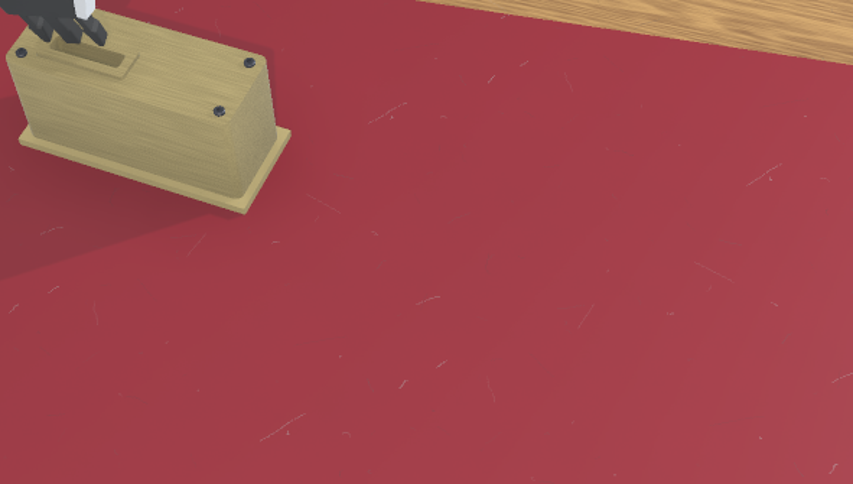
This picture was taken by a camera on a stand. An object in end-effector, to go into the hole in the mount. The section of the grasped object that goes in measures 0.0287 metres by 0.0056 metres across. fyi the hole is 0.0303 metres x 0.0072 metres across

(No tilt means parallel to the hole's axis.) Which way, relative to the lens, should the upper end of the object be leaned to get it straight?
Away from the lens
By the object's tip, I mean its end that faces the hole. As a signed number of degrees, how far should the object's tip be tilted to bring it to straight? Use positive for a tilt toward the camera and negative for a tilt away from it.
+12°
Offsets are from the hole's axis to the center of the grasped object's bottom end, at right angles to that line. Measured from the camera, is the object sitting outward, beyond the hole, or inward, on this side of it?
Outward
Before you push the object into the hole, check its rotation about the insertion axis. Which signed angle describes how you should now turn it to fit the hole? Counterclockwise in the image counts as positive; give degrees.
-9°
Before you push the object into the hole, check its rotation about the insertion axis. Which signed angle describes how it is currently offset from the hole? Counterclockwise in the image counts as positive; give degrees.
+9°
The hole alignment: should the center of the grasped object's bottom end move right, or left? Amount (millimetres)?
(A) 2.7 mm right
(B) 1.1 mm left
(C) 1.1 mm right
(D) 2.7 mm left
A
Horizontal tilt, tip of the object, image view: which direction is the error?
Right
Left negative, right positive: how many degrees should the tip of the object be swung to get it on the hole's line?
-16°
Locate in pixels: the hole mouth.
(87, 51)
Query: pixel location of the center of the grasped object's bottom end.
(75, 37)
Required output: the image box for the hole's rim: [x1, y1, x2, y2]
[47, 35, 126, 68]
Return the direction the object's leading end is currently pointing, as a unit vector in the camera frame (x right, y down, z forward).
[0.25, 0.27, 0.93]
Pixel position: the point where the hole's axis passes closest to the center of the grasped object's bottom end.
(85, 45)
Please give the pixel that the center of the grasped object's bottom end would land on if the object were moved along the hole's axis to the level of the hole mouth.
(77, 43)
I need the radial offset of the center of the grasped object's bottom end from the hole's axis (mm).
6.1 mm
